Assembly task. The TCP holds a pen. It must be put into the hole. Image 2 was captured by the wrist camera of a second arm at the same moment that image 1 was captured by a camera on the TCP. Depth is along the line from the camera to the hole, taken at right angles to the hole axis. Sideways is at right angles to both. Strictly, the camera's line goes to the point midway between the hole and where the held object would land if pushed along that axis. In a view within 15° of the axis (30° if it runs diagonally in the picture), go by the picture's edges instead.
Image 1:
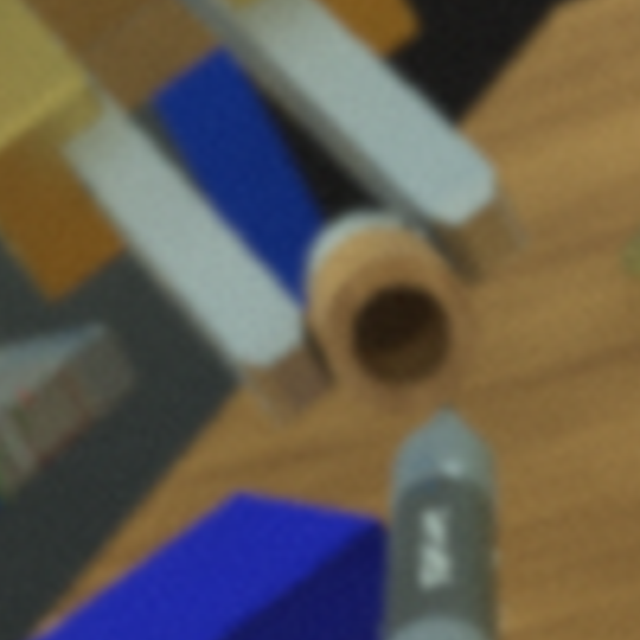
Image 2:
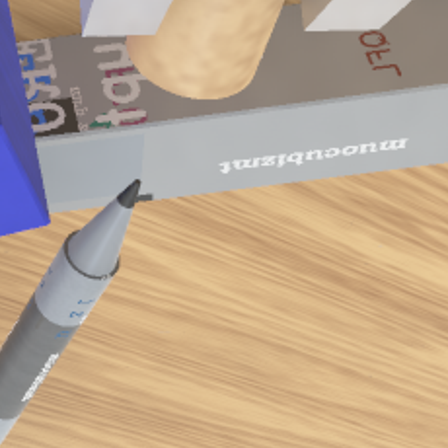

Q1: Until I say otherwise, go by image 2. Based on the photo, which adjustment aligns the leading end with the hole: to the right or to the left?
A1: Right
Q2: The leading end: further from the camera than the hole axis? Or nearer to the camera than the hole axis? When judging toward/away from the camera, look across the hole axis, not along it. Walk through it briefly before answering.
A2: Leading end at x=138, y=181, hole at x=190, y=52
Gap along the axis ≈ 29.0 mm
Pushed straight in, it lands at x=188, y=35
Its miss has a component of 14.7 px further from the camera
Scale that way ≈ 5.32 px/mm
Offset = 14.7 / 5.32 = 2.8 mm
Final answer: Further
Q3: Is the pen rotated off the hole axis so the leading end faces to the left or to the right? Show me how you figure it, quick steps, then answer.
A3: Leading end at x=138, y=181
50 mm back along its center line: x=28, y=353
If it were straight, that would be at x=73, y=367
The difference has a component of 46.8 px to the left
At about 6.07 px/mm, that's 46.8 / 6.07 = 7.7 mm
Its back end leans asin(7.7 / 50) = 9° that way, so its leading end points to the right
Final answer: Right
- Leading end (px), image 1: x=447, y=408
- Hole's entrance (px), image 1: x=401, y=335
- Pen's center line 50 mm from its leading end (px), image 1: x=442, y=599
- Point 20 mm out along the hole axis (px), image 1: x=419, y=368
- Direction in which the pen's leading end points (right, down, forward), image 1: [0.01, -0.49, 0.87]
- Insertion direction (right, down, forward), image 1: [-0.10, -0.38, 0.92]
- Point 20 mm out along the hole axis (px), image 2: x=153, y=156
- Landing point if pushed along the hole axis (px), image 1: x=419, y=357
